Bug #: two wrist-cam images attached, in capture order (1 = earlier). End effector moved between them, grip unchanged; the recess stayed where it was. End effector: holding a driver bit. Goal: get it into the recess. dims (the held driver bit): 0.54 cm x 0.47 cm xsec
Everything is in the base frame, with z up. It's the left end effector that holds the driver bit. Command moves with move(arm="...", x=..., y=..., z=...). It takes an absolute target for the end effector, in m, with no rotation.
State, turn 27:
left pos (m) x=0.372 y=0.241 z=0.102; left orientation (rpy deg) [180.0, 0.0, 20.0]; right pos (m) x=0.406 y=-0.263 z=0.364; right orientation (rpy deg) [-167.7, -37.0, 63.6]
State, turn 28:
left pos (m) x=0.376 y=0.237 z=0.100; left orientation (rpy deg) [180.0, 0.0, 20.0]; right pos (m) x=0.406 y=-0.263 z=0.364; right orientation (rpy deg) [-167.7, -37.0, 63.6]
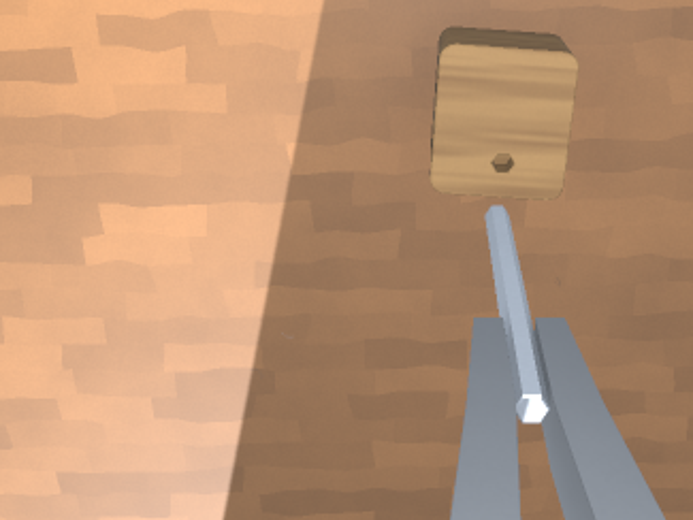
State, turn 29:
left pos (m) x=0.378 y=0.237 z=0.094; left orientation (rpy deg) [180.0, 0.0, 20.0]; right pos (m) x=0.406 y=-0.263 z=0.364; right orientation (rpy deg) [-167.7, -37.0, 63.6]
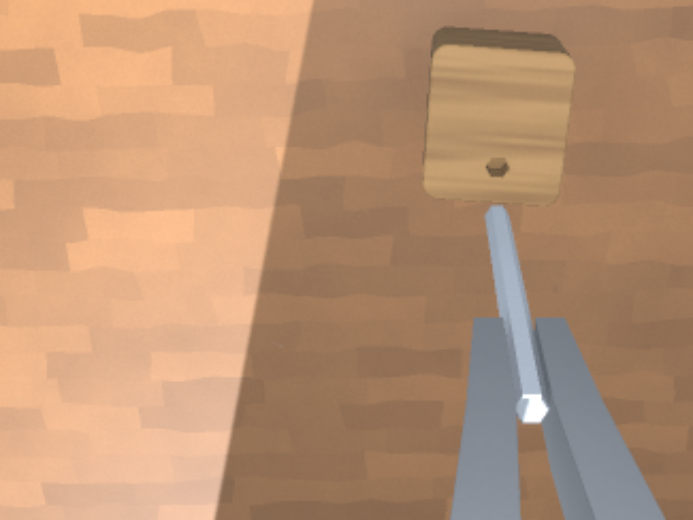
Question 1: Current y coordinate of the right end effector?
-0.263
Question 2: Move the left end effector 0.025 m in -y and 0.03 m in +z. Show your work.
Now at x=0.378 y=0.237 z=0.094
Move by x=0.000 y=-0.025 z=0.030
x: 0.378 + 0.000 = 0.378
y: 0.237 - 0.025 = 0.212
z: 0.094 + 0.030 = 0.124
So: move(arm="left", x=0.378, y=0.212, z=0.124)
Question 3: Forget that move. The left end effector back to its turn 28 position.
move(arm="left", x=0.376, y=0.237, z=0.100)
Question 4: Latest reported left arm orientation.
[180.0, 0.0, 20.0]
